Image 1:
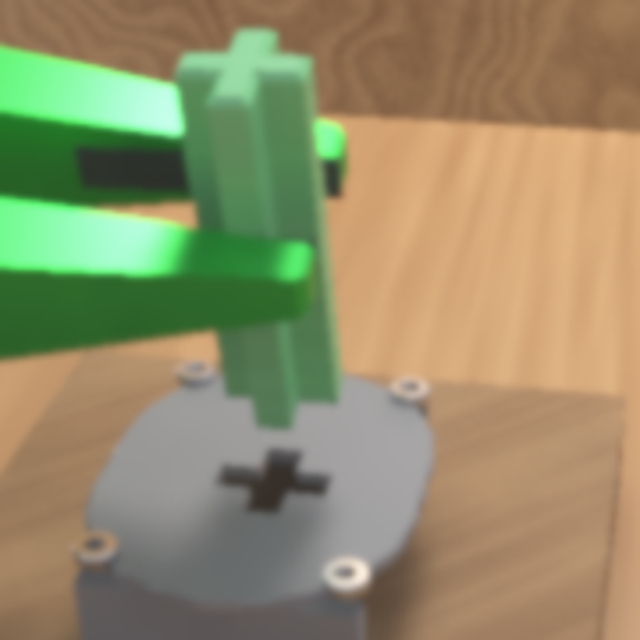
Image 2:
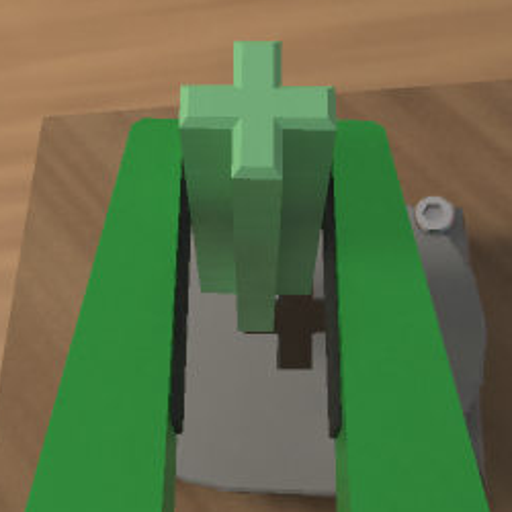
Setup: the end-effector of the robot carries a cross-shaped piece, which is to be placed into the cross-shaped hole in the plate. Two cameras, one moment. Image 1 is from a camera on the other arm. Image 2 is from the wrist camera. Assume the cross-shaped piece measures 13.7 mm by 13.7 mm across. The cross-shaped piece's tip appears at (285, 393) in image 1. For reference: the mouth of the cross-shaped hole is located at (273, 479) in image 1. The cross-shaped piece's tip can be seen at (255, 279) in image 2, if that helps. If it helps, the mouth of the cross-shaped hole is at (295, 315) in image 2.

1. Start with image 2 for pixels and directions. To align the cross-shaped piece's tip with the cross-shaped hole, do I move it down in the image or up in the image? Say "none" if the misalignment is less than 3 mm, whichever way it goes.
none
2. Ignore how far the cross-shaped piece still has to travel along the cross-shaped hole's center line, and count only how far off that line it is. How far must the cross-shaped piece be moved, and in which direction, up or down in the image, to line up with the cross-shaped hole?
1.7 mm down
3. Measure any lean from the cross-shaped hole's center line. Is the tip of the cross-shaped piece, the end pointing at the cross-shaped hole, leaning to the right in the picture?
No
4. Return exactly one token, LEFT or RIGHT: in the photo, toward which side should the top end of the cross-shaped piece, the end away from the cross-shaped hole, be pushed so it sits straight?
LEFT
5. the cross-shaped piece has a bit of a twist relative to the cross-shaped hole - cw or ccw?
ccw
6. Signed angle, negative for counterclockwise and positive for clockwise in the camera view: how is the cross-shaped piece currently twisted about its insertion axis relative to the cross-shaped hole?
-2°
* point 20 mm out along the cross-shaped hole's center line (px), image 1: (264, 337)
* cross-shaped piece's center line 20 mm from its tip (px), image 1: (268, 266)
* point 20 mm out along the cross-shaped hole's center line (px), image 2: (259, 265)
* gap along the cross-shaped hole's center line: 10.9 mm
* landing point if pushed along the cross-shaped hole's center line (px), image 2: (275, 305)
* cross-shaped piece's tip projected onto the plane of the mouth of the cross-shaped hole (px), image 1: (289, 468)
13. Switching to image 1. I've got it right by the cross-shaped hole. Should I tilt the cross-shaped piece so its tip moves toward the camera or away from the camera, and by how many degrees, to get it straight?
Tip toward the camera, 14°
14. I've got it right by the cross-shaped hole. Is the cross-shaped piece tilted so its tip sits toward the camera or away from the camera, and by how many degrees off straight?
Tip away from the camera, 14°
